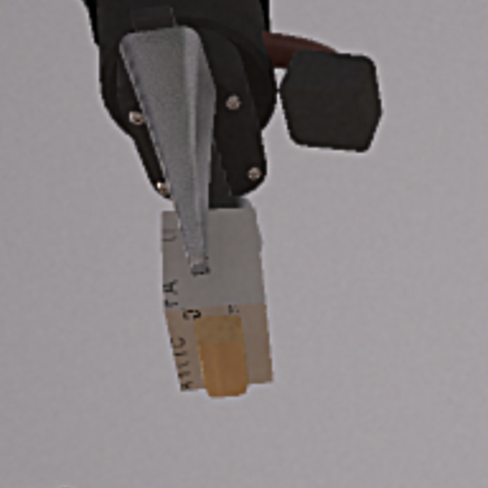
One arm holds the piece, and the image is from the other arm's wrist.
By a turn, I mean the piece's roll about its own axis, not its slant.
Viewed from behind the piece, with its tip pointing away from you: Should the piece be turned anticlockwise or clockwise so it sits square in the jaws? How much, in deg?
9° clockwise
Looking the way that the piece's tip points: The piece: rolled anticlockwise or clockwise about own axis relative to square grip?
anticlockwise
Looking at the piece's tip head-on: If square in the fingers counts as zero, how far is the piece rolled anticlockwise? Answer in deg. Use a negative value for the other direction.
-9
